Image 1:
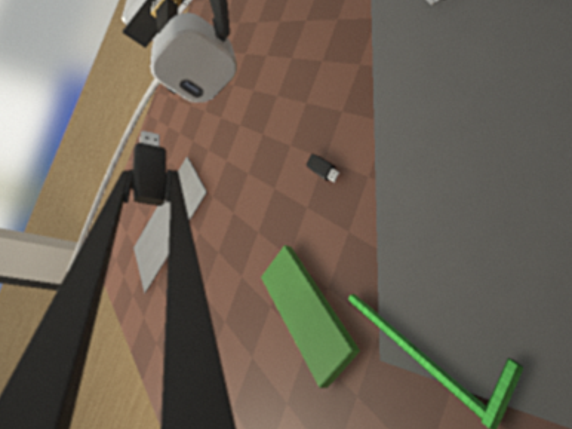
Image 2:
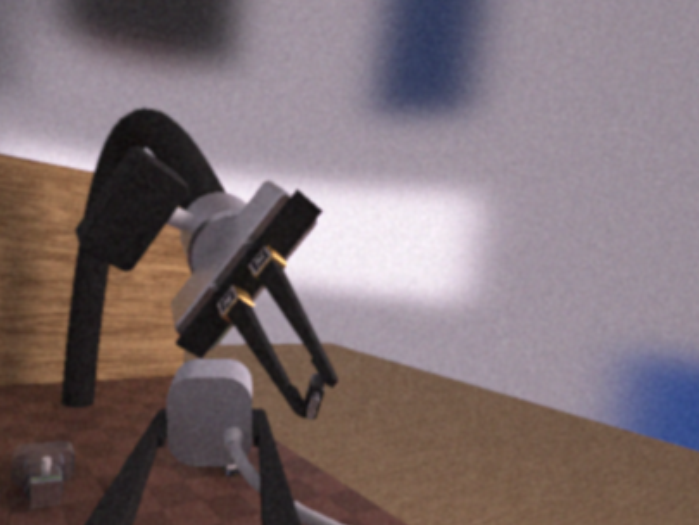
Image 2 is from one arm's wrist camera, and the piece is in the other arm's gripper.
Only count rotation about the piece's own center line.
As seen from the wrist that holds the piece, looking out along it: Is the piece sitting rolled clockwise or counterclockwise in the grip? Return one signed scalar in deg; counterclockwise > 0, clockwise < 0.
-24
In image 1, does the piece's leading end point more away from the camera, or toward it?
Away
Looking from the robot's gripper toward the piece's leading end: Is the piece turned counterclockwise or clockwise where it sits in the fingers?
Clockwise
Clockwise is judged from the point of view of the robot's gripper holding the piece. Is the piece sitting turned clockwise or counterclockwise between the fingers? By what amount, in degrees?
Clockwise, 24 degrees
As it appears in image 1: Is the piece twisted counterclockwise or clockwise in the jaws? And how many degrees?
Clockwise, 24 degrees
